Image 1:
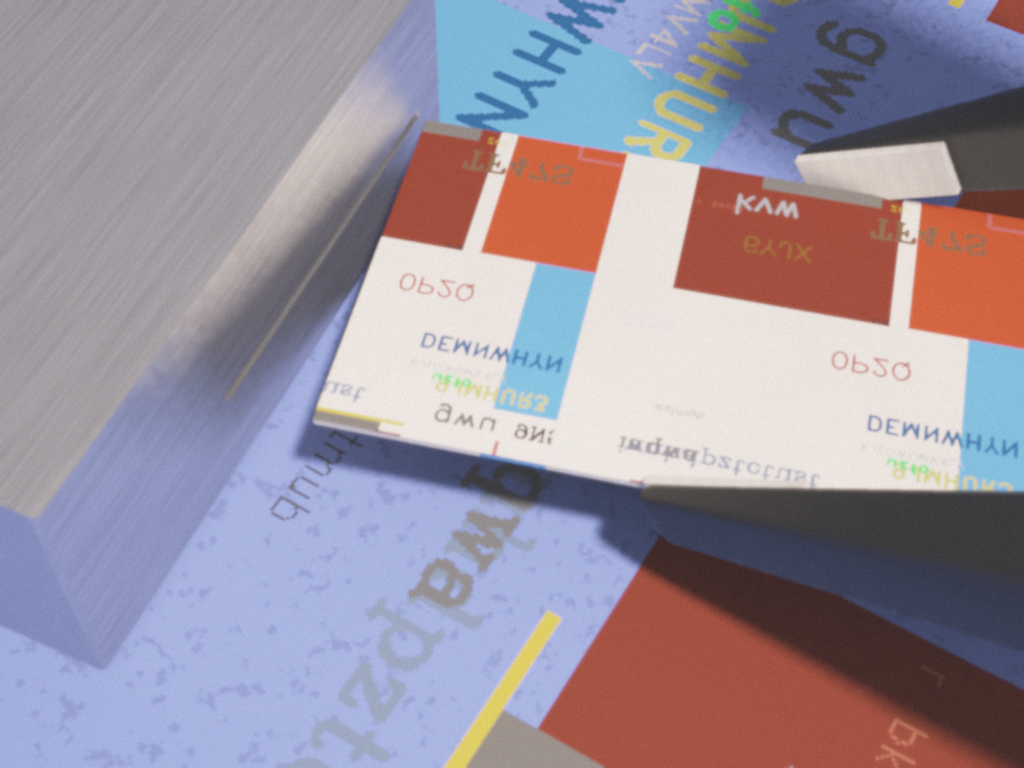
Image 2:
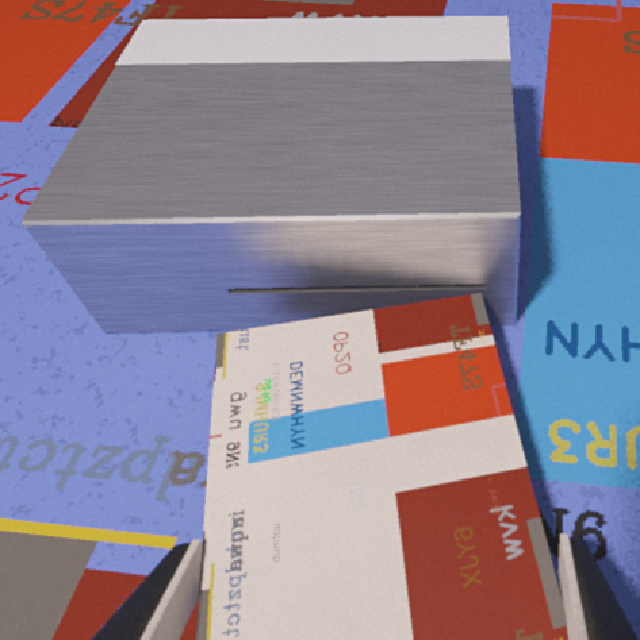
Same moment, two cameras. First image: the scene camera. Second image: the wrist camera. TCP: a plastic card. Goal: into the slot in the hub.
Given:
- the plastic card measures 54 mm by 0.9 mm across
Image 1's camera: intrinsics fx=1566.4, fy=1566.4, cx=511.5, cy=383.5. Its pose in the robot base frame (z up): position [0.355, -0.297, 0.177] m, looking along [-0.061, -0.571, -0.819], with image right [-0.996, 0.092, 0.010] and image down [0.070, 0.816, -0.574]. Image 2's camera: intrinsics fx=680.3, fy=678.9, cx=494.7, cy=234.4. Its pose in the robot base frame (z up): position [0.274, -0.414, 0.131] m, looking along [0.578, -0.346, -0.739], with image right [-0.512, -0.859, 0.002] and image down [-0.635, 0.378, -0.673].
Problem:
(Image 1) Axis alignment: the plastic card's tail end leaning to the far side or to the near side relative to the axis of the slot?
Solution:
Far side
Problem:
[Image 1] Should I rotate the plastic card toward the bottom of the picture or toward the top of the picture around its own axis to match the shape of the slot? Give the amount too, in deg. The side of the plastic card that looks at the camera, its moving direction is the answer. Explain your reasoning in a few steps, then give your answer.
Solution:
Across its leading end, its midline runs from (315, 412) to (422, 128)
Matched to the slot, that would run from (315, 415) to (422, 125)
So it's rolled about 2° toward the top of the picture
=> Down, 2 deg
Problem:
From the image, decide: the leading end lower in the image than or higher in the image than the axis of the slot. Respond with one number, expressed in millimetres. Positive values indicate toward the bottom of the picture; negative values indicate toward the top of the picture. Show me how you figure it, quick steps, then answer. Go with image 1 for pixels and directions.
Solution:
Leading end at (373, 260), slot at (329, 245)
Gap along the axis ≈ 6.6 mm
Pushed straight in, it lands at (329, 244)
Its miss has a component of 1.1 px toward the top of the picture
Scale that way ≈ 7.46 px/mm
Offset = 1.1 / 7.46 = 0.1 mm
=> -0.1
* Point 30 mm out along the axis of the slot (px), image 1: (534, 319)
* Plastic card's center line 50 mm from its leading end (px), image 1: (746, 327)
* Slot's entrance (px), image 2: (357, 288)
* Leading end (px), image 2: (353, 313)
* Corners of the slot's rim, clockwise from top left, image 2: (230, 288), (482, 284), (482, 289), (232, 293)
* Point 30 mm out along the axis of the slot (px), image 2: (338, 417)
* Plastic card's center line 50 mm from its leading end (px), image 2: (378, 561)
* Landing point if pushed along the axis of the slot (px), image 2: (357, 288)
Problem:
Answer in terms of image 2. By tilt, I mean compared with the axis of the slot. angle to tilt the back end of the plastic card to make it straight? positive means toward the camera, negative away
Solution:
-3°
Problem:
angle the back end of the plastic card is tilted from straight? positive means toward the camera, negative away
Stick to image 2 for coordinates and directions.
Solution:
+3°
